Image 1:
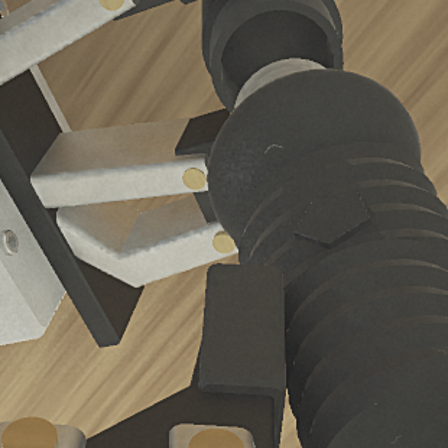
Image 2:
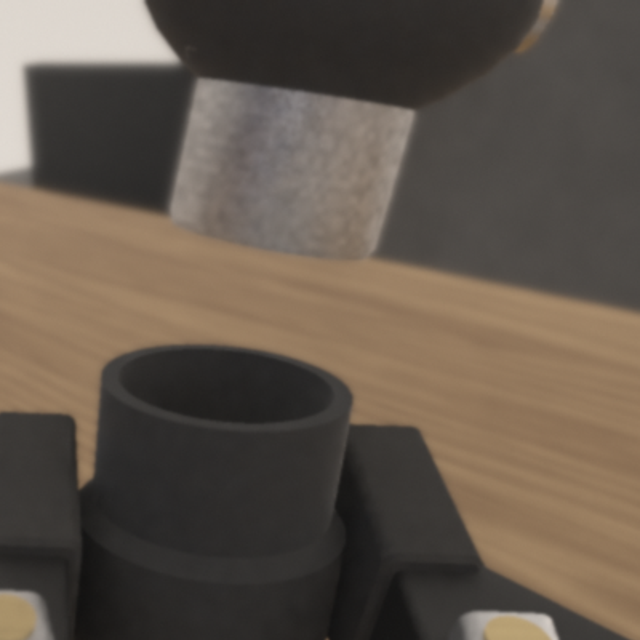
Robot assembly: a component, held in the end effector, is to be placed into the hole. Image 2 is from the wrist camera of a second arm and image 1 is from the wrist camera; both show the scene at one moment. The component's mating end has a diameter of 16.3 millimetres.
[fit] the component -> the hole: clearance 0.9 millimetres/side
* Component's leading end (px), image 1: (287, 107)
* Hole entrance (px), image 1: (276, 67)
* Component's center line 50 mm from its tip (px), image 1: (372, 321)
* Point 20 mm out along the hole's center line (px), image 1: (286, 115)
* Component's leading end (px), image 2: (268, 239)
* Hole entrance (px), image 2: (224, 382)
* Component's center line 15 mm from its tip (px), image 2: (317, 40)
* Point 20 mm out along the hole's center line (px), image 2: (255, 140)
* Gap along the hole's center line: 12 mm
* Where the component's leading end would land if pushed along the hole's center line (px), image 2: (247, 383)
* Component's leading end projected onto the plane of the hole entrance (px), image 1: (281, 78)
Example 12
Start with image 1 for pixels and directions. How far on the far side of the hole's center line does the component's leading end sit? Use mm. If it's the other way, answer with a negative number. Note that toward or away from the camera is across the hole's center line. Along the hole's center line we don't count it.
2
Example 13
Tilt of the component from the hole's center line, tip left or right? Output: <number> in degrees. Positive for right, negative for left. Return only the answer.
-5
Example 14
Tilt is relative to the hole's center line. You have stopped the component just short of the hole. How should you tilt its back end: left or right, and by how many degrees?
Left, 5°
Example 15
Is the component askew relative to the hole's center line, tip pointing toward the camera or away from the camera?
Toward
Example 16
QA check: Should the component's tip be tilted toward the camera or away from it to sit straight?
The tip should be tilted 6° away from the camera.
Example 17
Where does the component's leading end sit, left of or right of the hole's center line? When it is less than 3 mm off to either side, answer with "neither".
neither
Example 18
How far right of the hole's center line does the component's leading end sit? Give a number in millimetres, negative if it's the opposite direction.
0
